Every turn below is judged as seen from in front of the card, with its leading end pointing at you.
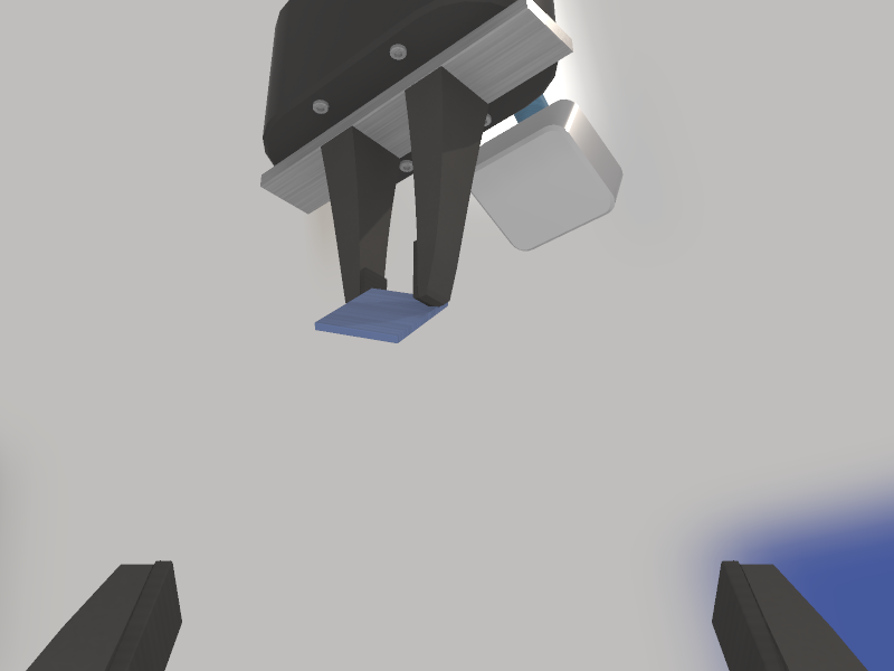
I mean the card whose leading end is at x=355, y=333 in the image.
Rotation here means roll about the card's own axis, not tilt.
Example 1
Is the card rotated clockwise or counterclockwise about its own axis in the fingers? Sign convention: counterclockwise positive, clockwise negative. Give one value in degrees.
-31
